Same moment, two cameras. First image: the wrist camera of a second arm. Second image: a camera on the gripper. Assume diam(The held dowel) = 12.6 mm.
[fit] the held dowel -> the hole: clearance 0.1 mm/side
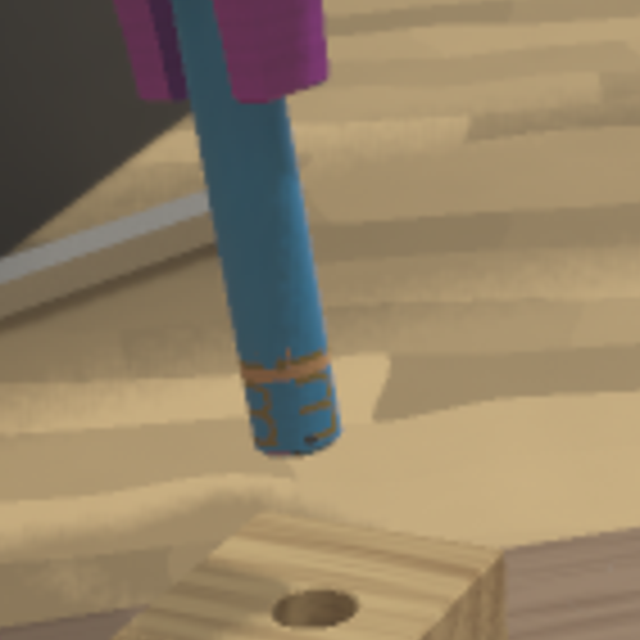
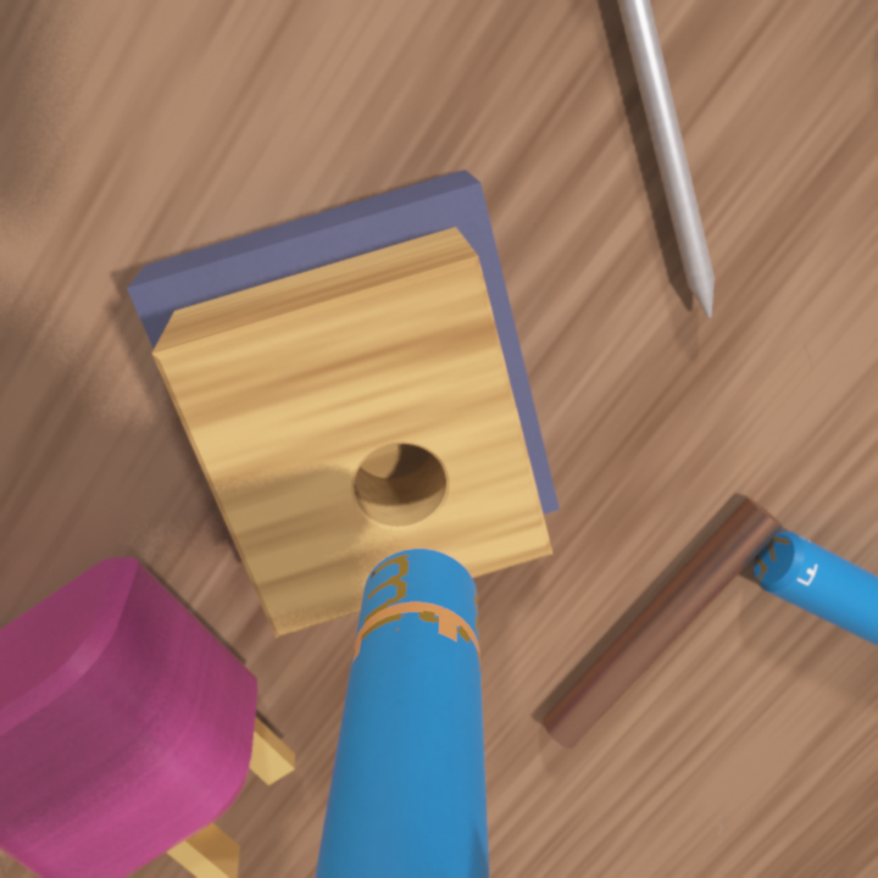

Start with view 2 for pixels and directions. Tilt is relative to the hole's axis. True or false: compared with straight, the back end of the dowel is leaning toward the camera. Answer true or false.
true

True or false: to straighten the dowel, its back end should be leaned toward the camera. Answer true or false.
false

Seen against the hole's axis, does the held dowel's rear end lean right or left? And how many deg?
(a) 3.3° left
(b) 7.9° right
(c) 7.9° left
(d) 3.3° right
c

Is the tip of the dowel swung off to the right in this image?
Yes.

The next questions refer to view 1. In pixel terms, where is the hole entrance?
(313, 607)

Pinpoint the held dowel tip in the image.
(299, 446)

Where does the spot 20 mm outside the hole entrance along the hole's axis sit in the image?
(303, 483)

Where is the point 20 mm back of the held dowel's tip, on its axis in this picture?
(275, 307)

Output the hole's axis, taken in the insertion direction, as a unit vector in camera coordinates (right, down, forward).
[0.07, 0.83, 0.56]

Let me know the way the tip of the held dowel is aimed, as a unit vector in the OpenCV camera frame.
[0.16, 0.87, 0.46]

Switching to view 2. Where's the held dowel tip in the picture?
(420, 592)

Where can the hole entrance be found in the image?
(400, 487)

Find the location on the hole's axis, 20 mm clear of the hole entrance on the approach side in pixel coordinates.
(415, 564)

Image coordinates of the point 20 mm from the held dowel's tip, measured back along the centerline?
(413, 714)

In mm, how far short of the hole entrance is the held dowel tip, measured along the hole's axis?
26 mm

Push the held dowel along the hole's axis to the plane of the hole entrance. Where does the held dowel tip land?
(400, 487)

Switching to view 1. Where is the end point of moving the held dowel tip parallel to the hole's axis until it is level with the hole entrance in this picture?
(313, 607)
